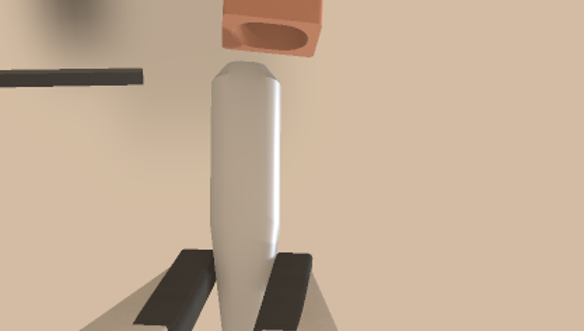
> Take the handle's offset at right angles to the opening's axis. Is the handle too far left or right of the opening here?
left
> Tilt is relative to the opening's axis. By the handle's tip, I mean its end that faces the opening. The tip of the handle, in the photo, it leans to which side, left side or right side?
left
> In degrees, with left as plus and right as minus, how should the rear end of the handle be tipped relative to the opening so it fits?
+3°
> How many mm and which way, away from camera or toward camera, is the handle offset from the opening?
6.1 mm away from the camera.
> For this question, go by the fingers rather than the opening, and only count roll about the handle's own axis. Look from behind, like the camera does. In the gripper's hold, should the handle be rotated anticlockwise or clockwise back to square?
It should be rotated anticlockwise by 10 degrees.
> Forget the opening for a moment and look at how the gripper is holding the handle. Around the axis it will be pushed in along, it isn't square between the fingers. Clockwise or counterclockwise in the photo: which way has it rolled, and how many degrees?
clockwise, 10 degrees
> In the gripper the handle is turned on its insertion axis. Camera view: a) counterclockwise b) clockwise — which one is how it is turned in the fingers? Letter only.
b
